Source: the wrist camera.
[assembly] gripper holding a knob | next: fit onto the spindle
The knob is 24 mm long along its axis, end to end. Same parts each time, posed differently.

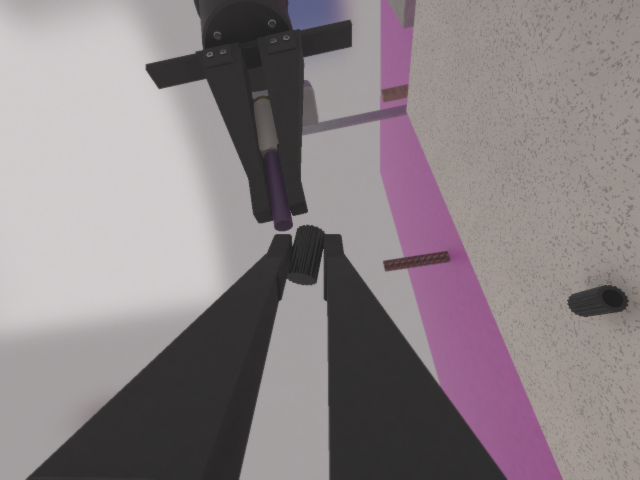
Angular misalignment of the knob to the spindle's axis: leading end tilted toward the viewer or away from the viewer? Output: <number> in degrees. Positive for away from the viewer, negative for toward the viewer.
-1

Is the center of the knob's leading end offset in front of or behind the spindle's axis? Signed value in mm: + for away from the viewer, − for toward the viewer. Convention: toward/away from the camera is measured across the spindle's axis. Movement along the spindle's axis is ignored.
+3

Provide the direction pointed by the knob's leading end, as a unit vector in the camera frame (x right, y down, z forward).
[0.17, -0.86, 0.49]

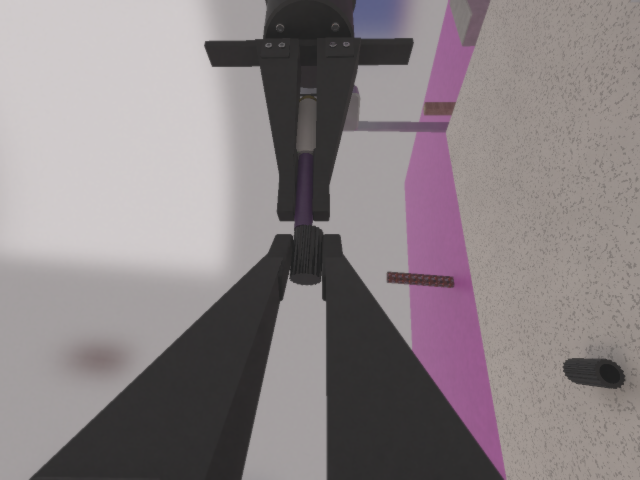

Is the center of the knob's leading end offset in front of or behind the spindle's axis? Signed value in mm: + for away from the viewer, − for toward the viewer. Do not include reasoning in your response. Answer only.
-1

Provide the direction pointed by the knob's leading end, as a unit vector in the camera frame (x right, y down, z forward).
[0.04, -0.86, 0.50]

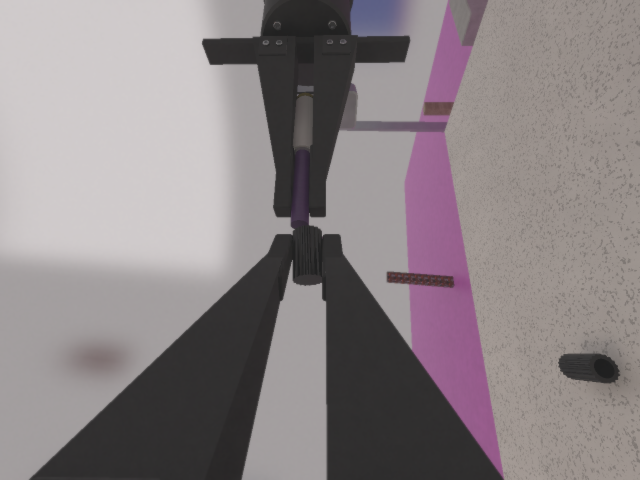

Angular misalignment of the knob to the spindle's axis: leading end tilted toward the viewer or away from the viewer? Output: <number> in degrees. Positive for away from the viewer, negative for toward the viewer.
-2

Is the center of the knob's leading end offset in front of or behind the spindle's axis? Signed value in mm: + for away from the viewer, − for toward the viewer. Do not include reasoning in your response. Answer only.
-1

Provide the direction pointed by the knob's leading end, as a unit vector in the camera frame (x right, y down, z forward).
[-0.05, -0.88, 0.47]

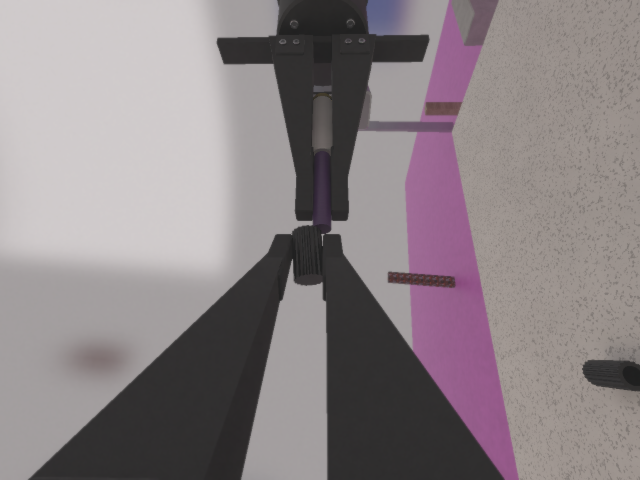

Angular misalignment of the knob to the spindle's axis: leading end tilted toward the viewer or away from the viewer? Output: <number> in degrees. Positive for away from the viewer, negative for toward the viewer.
-2

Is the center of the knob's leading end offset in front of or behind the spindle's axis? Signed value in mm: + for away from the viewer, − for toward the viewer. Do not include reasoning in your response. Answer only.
+2

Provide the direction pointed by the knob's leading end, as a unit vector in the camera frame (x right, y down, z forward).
[-0.08, -0.88, 0.48]

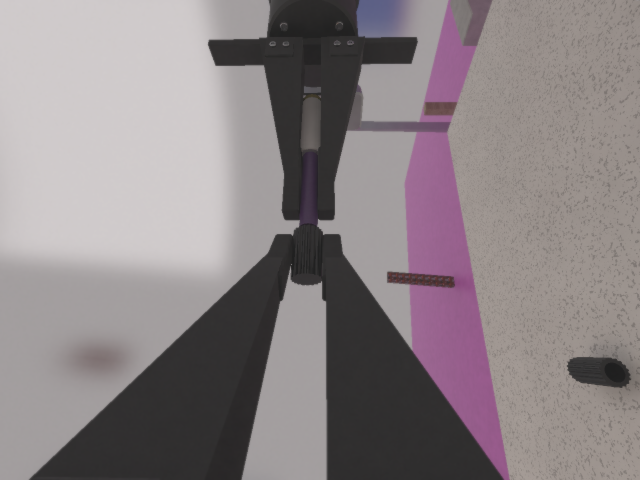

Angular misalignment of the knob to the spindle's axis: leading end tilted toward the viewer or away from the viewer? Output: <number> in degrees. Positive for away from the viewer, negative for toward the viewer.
0

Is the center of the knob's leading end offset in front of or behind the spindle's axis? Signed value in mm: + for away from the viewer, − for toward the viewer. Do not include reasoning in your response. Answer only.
0

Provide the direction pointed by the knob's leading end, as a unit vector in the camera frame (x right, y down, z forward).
[0.01, -0.86, 0.50]

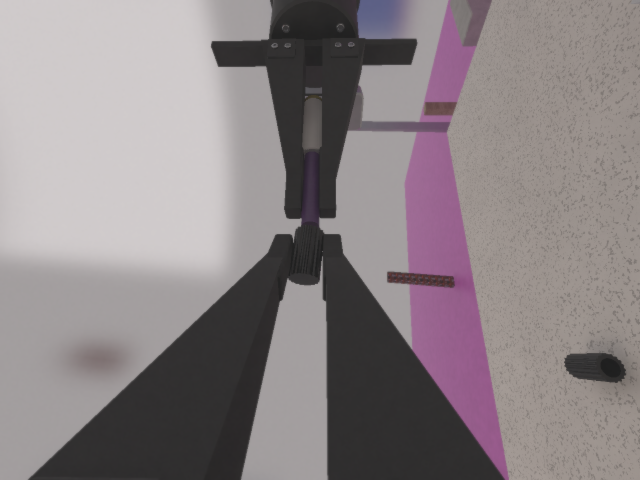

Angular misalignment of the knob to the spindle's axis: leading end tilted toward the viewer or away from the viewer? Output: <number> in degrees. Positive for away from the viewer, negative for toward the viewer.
0

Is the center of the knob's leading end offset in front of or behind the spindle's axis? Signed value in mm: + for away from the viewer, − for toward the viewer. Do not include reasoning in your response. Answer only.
-2

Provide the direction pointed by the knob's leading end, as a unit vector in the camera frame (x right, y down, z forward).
[0.10, -0.86, 0.50]

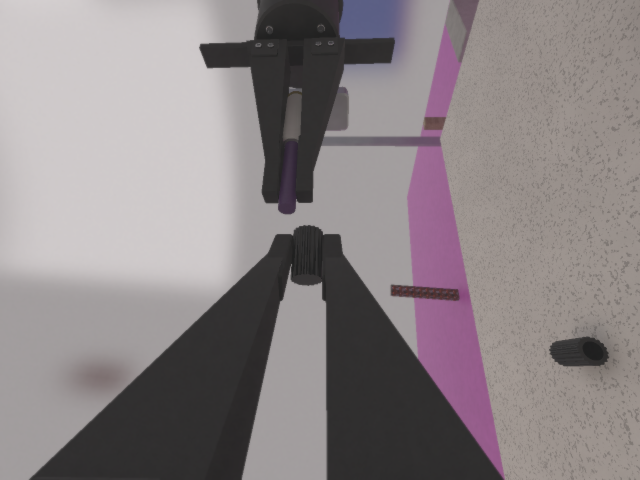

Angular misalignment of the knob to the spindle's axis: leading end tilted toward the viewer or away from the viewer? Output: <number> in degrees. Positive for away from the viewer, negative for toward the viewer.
-4

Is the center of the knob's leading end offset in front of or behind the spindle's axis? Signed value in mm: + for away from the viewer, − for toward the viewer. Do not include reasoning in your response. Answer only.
-1

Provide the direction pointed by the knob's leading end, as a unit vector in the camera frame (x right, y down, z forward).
[0.01, -0.87, 0.49]

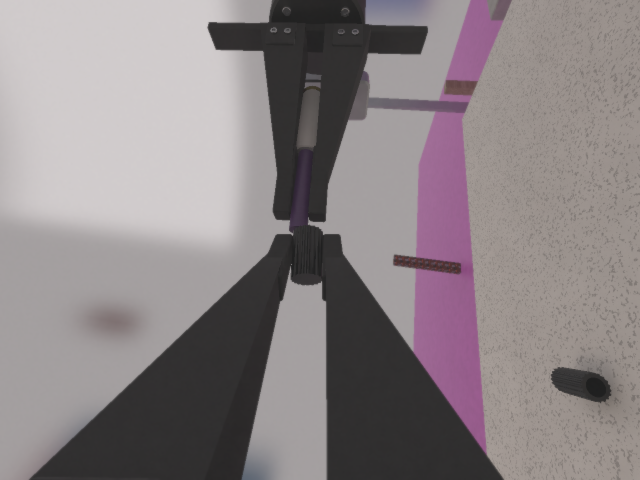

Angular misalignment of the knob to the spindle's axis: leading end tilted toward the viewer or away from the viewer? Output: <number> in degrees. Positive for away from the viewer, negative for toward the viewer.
+5

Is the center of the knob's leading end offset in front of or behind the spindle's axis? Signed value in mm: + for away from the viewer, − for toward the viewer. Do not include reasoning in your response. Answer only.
-1

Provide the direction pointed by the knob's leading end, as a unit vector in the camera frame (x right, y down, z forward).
[0.01, -0.86, 0.50]
